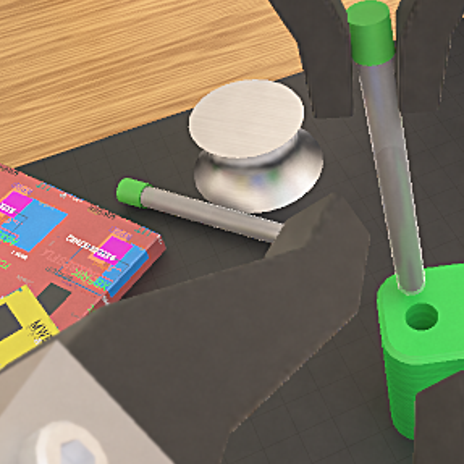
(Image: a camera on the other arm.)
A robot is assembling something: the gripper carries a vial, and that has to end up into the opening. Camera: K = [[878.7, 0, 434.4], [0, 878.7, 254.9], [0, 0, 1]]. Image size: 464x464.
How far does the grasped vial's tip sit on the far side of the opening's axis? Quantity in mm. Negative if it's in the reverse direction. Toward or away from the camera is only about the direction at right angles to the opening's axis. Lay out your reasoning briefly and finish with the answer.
Bottom at (411, 285), opening at (421, 316)
Gap along the axis ≈ 3.8 mm
Pushed straight in, it lands at (412, 292)
Its miss has a component of 24.5 px away from the camera
Scale that way ≈ 2.68 px/mm
Offset = 24.5 / 2.68 = 9.1 mm
=> 9.1
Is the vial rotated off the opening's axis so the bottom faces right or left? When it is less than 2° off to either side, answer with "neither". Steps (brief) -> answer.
Bottom at (411, 285)
50 mm back along its center line: (391, 162)
If it were straight, that would be at (403, 170)
The difference has a component of 11.6 px left
At about 3.84 px/mm, that's 11.6 / 3.84 = 3.0 mm
Its back end leans asin(3.0 / 50) = 3° that way, so its bottom points right
=> right
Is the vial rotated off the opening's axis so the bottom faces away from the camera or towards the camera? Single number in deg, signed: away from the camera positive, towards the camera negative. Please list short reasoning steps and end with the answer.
If it were straight, the vial would be seen about 37° from end-on
It's seen about 41° from end-on
Its back end leans 41 - 37 = 4° away from the camera, so its bottom points towards the camera
=> -4
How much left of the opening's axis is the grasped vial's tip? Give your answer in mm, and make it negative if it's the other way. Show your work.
Bottom at (411, 285), opening at (421, 316)
Gap along the axis ≈ 3.8 mm
Pushed straight in, it lands at (412, 292)
Its miss has a component of 7.6 px left
Scale that way ≈ 3.29 px/mm
Offset = 7.6 / 3.29 = 2.3 mm
=> 2.3
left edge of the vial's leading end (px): (399, 286)
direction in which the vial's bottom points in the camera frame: [0.09, 0.67, 0.74]
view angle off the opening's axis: 35°
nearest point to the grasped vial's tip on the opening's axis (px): (421, 309)
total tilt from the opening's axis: 5°
